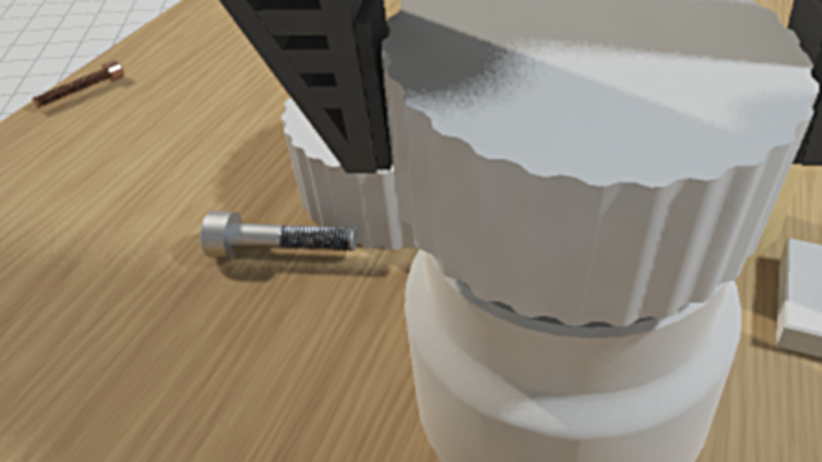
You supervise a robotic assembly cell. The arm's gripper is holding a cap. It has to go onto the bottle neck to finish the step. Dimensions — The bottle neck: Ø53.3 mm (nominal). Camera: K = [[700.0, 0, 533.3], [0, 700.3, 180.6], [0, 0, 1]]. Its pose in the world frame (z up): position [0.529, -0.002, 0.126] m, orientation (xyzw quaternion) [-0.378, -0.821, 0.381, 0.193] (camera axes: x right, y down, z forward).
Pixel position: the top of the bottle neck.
(579, 207)

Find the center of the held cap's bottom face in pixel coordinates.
(579, 175)

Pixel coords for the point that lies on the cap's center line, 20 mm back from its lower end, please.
(595, 70)

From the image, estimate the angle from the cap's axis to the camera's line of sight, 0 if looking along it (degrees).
48.1°

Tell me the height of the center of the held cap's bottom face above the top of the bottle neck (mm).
9 mm

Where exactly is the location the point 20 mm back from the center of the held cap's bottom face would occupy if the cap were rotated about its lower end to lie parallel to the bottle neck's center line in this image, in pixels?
(589, 65)

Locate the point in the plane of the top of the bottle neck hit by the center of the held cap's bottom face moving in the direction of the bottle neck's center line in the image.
(575, 215)

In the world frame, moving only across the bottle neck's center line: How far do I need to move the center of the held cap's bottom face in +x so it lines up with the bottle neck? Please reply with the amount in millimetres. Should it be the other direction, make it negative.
-2

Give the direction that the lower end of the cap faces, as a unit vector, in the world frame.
[-0.02, -0.07, -1.00]

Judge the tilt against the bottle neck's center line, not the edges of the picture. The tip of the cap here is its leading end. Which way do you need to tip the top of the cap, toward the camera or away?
away

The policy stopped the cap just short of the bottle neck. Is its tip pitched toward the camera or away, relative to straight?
Its tip is pitched away from the camera.

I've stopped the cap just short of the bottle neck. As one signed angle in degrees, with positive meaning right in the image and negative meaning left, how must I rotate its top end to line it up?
-2.5°

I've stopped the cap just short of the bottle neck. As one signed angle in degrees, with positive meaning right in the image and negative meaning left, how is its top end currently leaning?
2.5°

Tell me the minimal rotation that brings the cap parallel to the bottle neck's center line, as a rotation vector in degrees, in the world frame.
[4, -1, 0]

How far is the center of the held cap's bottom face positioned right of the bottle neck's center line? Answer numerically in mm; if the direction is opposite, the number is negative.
-1

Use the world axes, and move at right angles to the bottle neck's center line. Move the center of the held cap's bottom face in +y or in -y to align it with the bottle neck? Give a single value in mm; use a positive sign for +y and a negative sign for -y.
-1

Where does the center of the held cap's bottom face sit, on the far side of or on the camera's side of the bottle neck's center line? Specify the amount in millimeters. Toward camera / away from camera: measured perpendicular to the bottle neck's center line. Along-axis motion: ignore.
camera's side, 2 mm
